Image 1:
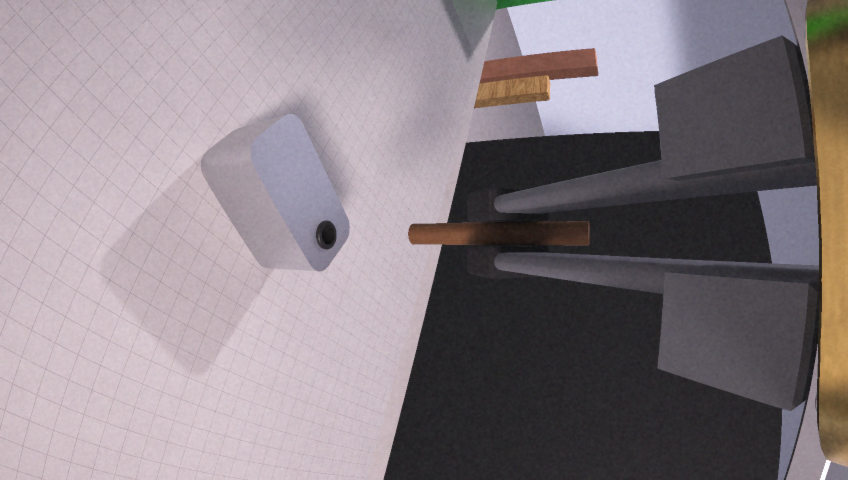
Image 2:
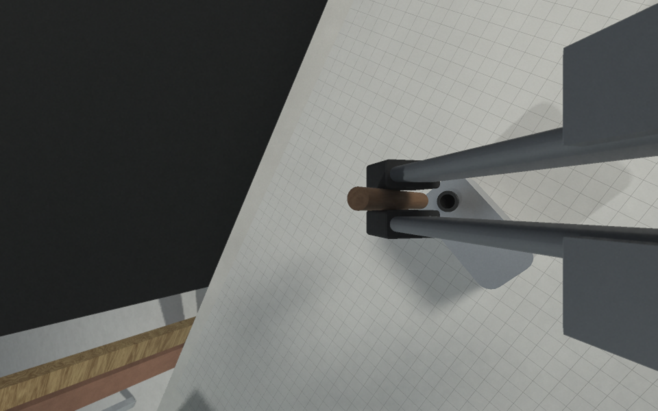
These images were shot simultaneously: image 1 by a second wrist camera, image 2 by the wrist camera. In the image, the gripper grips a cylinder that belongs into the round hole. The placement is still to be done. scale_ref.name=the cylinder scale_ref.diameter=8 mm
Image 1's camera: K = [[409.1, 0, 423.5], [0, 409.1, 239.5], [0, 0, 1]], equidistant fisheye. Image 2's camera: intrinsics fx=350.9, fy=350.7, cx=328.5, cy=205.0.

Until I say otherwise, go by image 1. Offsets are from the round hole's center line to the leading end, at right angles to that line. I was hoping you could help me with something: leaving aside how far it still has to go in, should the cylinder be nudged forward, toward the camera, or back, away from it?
forward
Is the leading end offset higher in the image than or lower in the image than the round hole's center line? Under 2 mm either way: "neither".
neither
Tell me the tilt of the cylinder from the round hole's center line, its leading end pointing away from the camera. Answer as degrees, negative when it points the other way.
0
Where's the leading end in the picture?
(413, 234)
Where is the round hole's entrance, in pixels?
(328, 234)
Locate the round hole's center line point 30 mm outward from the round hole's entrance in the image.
(387, 234)
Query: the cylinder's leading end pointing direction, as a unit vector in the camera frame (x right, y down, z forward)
[-0.89, 0.00, 0.45]
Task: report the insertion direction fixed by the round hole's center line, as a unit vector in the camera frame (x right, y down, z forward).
[-0.89, 0.00, 0.45]
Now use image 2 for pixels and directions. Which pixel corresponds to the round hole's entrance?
(447, 201)
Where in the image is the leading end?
(420, 200)
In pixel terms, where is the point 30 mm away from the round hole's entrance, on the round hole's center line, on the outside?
(432, 200)
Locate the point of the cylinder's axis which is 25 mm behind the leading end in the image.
(401, 200)
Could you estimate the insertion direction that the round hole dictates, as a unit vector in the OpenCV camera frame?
[0.53, 0.00, 0.85]
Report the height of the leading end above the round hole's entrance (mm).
39.7
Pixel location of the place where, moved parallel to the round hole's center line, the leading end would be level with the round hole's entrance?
(441, 201)
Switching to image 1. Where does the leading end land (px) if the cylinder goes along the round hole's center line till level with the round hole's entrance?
(333, 234)
